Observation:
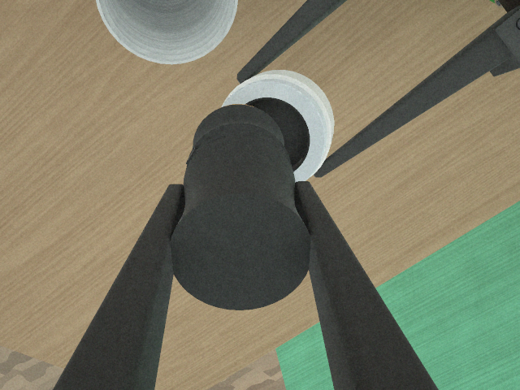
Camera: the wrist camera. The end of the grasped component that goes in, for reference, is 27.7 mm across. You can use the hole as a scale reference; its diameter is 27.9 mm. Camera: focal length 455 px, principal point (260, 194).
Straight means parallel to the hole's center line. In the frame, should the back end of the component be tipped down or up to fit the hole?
up

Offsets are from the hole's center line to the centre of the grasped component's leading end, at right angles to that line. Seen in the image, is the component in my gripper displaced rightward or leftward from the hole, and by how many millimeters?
Leftward, 9.5 mm

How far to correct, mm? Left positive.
-9.5 mm

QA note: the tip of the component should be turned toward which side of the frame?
Right

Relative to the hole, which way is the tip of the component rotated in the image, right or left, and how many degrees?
Left, 15.1 degrees
